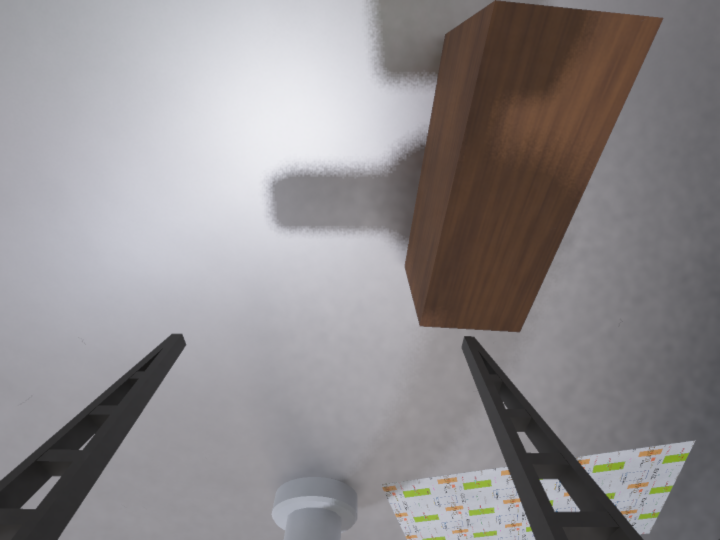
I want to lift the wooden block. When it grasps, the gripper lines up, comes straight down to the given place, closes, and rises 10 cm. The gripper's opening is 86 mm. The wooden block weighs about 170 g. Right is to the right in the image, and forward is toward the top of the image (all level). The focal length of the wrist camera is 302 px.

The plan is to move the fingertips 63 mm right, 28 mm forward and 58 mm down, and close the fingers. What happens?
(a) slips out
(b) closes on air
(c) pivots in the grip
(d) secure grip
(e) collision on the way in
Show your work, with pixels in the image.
Open fingertips: (380, 194) and (581, 196)
Their height above the table: 32 mm
Way in: clear.
The fingers overlap it by 22 mm from their tips.
Width at the pads: 46 mm
Once gripped, the pads press on it head-on.
Weight: about 170 g
Center of mass: (484, 190), 2 mm horizontally from the middle of where it's gripped
The pads can hold that.
Answer: d

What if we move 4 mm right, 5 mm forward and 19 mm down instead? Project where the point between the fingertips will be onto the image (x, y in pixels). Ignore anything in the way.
(340, 292)
